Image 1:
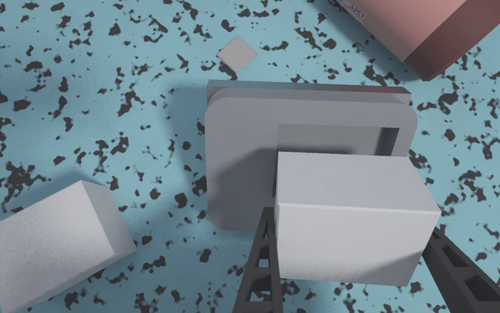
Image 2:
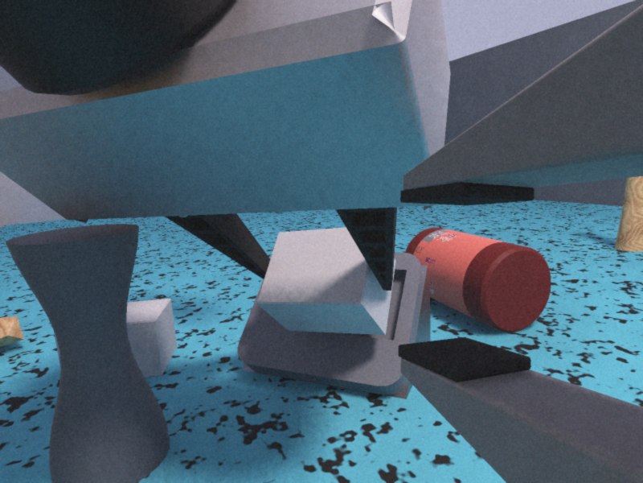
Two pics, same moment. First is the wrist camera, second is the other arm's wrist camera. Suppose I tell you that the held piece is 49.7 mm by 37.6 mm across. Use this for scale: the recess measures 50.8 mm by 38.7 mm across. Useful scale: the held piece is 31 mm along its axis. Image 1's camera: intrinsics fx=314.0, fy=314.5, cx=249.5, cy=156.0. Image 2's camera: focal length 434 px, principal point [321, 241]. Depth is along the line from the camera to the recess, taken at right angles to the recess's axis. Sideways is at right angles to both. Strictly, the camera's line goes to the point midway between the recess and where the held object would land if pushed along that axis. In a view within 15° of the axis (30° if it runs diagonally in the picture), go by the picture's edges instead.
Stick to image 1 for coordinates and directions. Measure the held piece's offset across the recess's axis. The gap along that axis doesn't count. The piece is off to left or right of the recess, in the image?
Left
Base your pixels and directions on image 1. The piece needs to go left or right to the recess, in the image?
Right
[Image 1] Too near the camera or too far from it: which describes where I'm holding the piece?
Too far from it.
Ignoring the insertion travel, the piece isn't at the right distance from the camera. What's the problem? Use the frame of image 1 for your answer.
It's too far from the camera.
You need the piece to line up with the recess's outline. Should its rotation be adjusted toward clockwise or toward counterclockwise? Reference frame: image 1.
It should be adjusted toward clockwise.
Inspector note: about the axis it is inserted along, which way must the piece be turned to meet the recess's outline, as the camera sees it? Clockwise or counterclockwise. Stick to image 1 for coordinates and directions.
clockwise
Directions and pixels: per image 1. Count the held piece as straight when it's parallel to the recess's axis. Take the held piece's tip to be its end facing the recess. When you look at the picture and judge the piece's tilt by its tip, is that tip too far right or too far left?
The tip is too far right.
